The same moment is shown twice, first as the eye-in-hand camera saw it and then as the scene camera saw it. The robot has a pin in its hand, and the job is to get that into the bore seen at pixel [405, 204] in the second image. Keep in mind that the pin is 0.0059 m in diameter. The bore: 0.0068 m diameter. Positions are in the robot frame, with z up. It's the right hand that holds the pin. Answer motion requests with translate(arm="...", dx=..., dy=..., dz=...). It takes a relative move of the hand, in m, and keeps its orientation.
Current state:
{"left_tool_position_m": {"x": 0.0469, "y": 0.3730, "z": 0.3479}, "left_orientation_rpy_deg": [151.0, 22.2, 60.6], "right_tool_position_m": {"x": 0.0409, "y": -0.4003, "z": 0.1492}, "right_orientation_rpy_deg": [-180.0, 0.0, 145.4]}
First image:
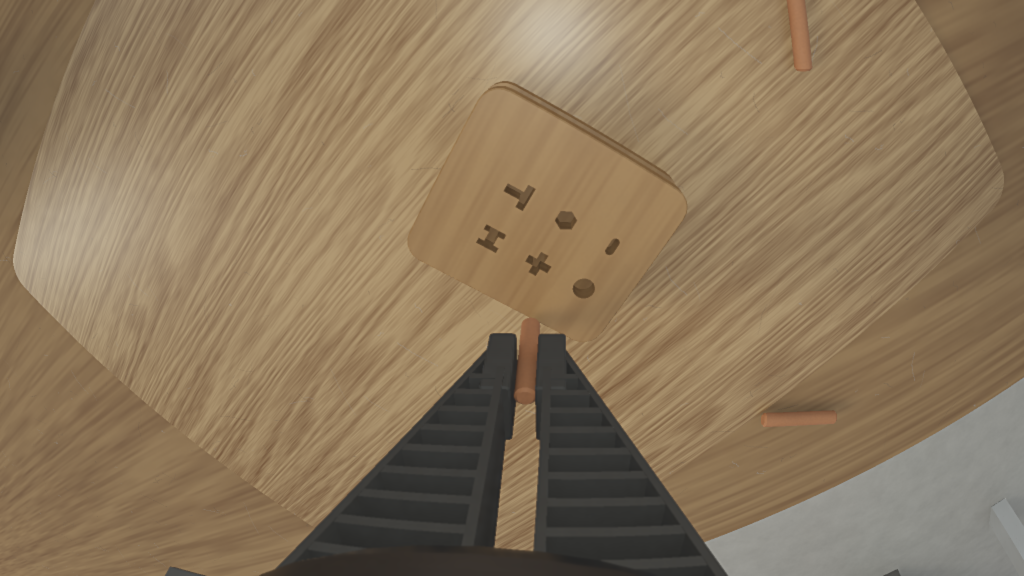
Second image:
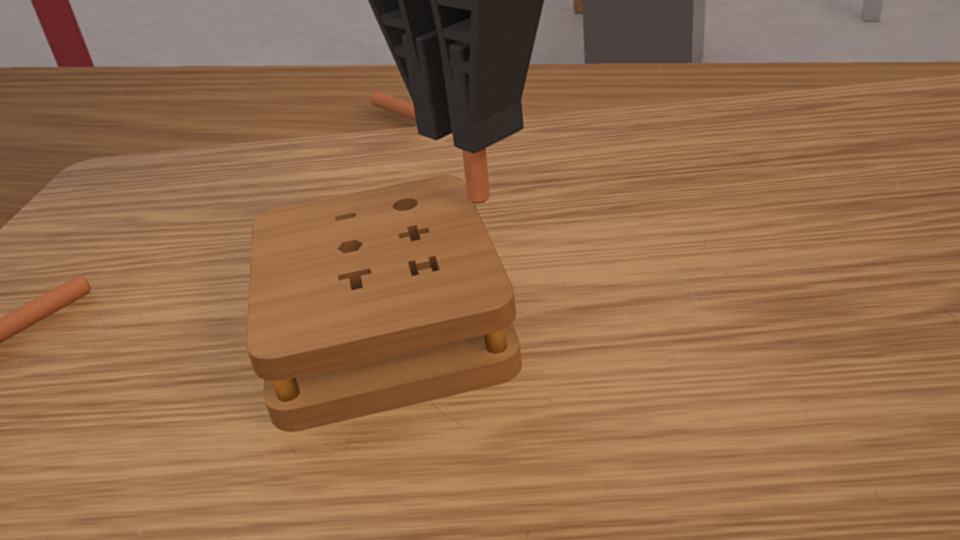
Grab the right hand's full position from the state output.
{"x": 0.0409, "y": -0.4003, "z": 0.1492}
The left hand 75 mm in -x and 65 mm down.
translate(arm="left", dx=-0.0750, dy=0.0000, dz=-0.0650)
